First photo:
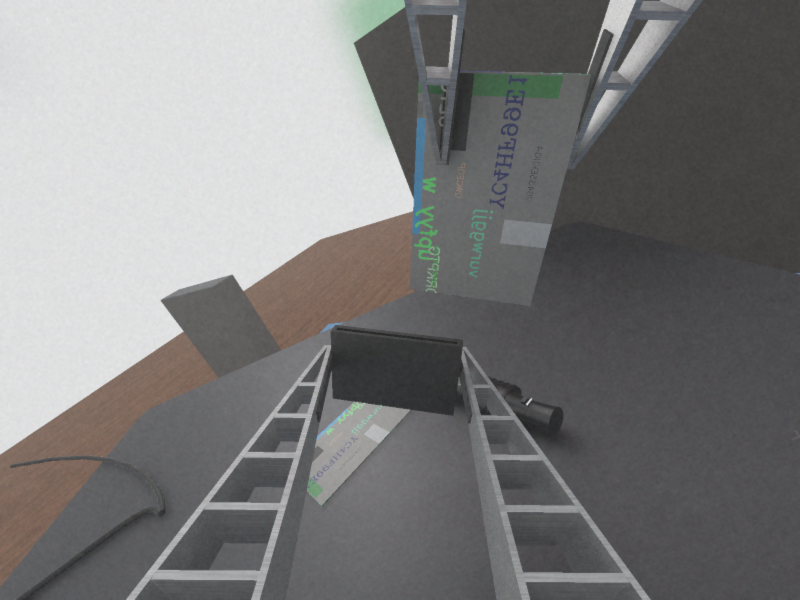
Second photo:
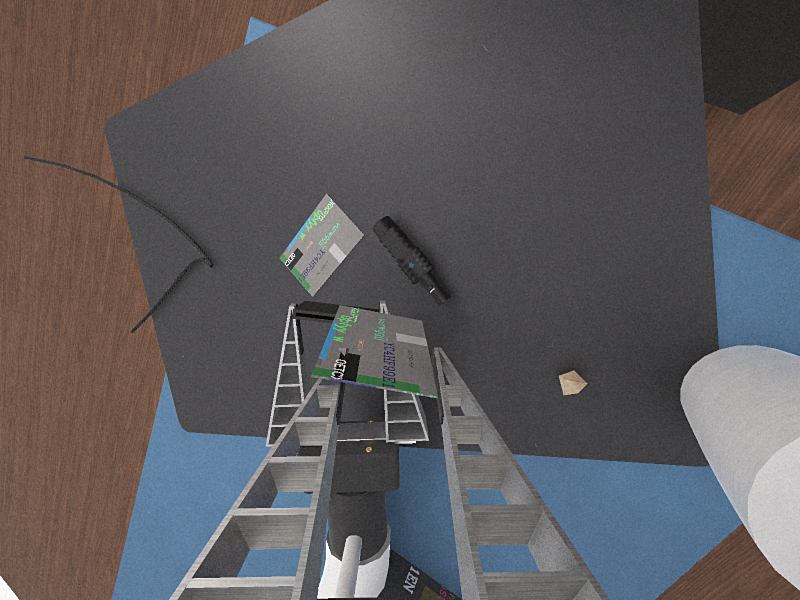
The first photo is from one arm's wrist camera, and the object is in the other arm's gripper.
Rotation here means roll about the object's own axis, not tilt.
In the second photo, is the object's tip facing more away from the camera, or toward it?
Away

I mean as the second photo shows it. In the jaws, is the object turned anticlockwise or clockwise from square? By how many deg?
Clockwise, 11.5°

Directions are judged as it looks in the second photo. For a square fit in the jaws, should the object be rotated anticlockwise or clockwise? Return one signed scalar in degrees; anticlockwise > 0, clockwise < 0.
+11.5
